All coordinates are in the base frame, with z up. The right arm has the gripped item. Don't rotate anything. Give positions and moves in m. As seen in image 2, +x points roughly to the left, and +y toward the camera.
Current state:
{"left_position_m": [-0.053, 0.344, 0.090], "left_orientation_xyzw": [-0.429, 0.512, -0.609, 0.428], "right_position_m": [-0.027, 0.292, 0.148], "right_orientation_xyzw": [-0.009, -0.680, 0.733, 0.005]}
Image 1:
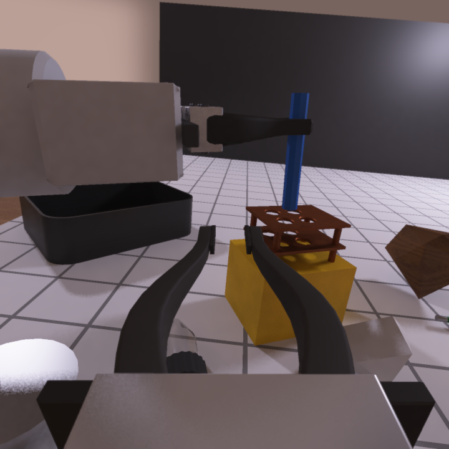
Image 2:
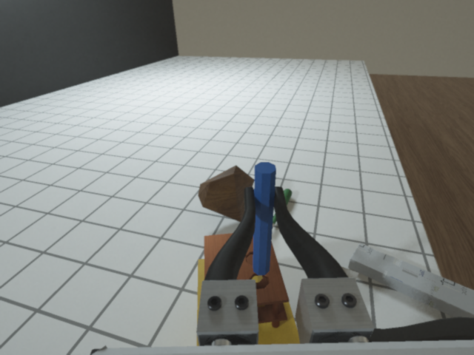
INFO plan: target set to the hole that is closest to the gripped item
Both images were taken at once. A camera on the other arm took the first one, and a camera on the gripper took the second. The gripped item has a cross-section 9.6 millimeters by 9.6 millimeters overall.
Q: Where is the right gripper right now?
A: [-0.027, 0.292, 0.148]

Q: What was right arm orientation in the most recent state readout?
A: [-0.009, -0.680, 0.733, 0.005]

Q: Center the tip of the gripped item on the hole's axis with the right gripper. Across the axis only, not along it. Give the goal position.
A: [-0.026, 0.293, 0.148]
